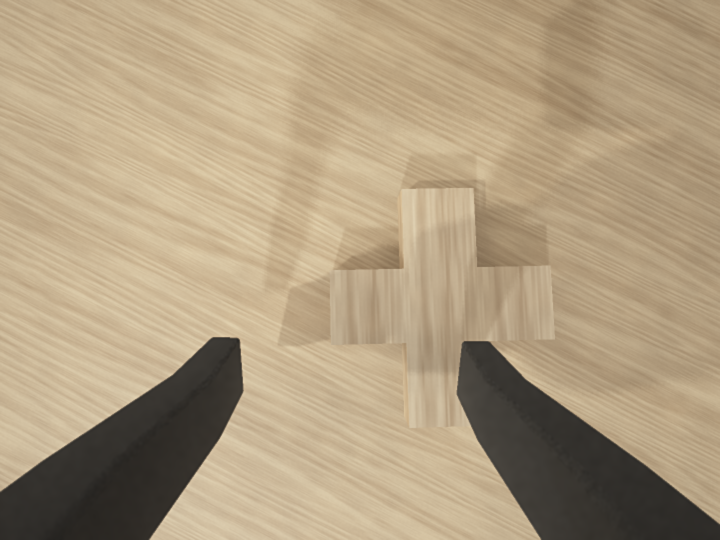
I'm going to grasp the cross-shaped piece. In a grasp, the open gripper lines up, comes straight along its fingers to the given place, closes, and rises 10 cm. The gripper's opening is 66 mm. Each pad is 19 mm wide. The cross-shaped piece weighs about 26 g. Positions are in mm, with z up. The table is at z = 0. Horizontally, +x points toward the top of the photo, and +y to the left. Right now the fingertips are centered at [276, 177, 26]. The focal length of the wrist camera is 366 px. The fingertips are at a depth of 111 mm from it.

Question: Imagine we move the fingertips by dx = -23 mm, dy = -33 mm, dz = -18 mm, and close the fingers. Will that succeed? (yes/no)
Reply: yes

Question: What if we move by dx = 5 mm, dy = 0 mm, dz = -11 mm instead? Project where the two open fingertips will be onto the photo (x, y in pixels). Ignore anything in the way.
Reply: [252, 346] and [449, 349]

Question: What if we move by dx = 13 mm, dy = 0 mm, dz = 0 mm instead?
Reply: [243, 323] and [458, 326]
